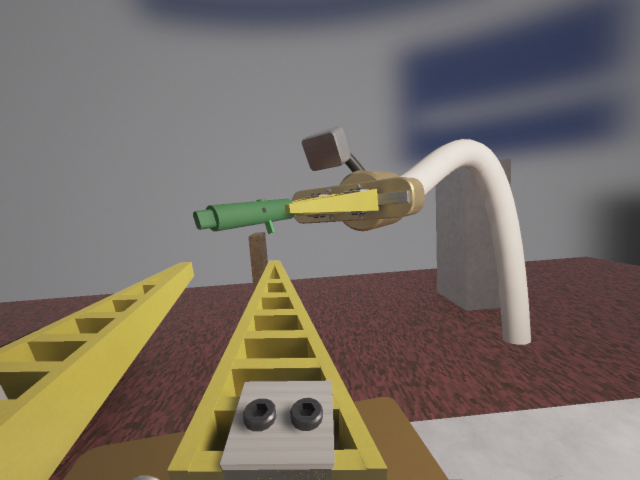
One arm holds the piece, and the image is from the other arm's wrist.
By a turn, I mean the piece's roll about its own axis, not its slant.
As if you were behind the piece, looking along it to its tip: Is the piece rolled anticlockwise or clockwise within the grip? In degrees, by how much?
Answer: 13° clockwise

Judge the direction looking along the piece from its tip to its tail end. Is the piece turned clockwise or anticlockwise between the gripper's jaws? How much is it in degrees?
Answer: 13° anticlockwise

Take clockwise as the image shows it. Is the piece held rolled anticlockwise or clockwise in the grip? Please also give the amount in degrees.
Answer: 13° anticlockwise

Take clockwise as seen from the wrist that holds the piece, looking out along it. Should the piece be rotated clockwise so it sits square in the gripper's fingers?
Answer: no
